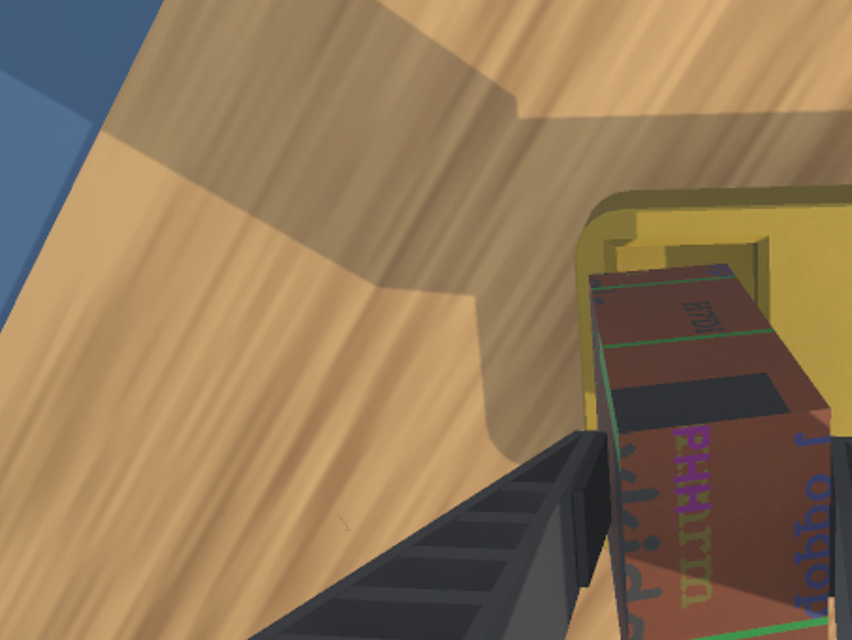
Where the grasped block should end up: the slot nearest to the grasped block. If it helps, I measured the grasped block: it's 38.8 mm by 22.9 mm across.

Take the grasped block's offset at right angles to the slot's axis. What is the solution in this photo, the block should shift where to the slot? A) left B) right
B
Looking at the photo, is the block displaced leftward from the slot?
Yes
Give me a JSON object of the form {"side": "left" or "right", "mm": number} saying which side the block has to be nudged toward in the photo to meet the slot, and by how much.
{"side": "right", "mm": 4.7}
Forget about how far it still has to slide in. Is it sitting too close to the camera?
Yes
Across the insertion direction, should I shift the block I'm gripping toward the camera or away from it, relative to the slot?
I should shift it away from the camera.
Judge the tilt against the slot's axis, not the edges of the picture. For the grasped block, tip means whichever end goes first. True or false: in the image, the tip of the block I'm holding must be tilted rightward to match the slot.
True
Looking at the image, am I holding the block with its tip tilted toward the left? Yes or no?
Yes
